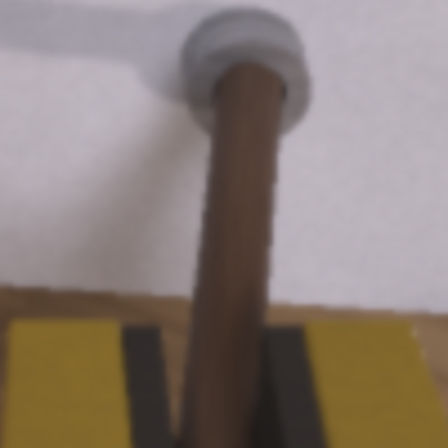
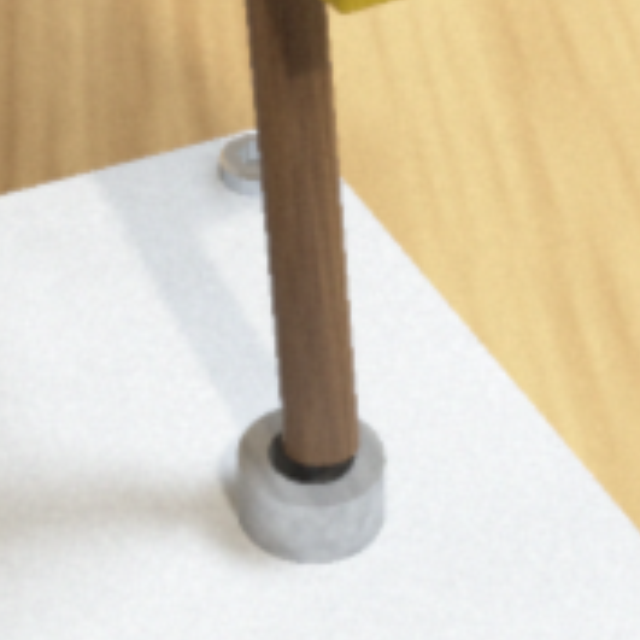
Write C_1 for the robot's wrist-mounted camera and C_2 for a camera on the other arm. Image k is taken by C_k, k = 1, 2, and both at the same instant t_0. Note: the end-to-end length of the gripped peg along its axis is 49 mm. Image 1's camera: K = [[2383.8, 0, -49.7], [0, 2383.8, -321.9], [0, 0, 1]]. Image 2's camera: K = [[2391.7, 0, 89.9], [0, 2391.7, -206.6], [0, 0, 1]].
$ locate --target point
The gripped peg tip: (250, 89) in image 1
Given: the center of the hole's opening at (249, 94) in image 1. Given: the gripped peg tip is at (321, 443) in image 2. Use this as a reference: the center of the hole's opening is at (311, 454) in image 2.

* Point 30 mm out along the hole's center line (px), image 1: (303, 366)
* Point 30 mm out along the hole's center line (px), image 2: (316, 54)
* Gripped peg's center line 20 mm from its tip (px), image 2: (298, 158)
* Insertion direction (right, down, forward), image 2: [0.03, 0.89, 0.45]
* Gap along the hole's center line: 0.6 mm
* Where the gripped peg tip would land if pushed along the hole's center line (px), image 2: (321, 449)
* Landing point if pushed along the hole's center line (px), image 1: (249, 85)

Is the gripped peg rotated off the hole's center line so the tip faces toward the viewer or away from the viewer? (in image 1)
Away

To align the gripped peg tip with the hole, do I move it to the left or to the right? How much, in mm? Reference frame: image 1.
0.1 mm left

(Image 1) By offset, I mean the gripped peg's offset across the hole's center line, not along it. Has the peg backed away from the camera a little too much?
No

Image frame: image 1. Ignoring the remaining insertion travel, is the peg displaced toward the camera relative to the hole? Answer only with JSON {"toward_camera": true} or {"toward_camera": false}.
{"toward_camera": true}
